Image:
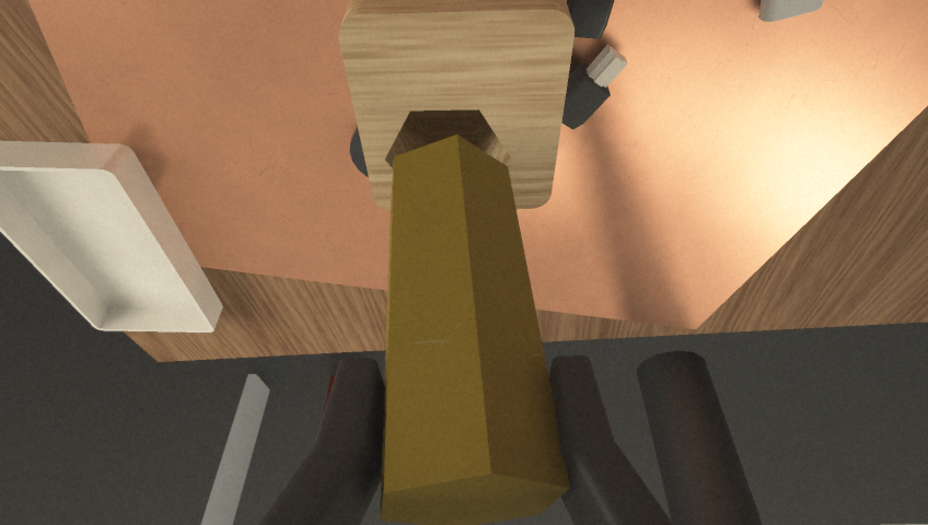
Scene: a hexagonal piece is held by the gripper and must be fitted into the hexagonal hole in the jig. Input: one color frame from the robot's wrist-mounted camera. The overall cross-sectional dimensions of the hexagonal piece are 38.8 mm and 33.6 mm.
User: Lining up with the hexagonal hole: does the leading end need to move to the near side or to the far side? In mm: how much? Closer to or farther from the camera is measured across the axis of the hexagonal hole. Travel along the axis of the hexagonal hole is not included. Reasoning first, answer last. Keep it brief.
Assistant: Leading end at x=447, y=186, hexagonal hole at x=447, y=158
Gap along the axis ≈ 9.8 mm
Pushed straight in, it lands at x=448, y=166
Its miss has a component of 7.9 px to the far side
Scale that way ≈ 2.53 px/mm
Offset = 7.9 / 2.53 = 3.1 mm
=> 3.1 mm to the near side

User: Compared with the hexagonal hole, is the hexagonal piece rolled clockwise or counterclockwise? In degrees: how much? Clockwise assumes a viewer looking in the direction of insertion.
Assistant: 19° counterclockwise

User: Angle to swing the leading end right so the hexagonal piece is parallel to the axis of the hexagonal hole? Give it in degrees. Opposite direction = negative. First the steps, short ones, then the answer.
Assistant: Leading end at x=447, y=186
50 mm back along its center line: x=457, y=326
If it were straight, that would be at x=442, y=324
The difference has a component of 15.1 px right
At about 4.14 px/mm, that's 15.1 / 4.14 = 3.6 mm
Its tail end leans asin(3.6 / 50) = 4° that way, so its leading end points left
=> 4

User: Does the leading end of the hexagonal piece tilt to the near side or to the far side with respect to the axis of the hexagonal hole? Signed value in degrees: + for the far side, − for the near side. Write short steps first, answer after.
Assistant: If it were straight, the hexagonal piece would be seen about 41° from end-on
It's seen about 42° from end-on
Its tail end leans 42 - 41 = 1° to the far side, so its leading end points to the near side
=> -1

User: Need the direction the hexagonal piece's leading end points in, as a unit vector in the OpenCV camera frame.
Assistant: [-0.07, -0.77, 0.63]

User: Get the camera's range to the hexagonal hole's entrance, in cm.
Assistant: 15.9 cm

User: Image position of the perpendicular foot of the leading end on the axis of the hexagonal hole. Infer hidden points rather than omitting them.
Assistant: x=446, y=178
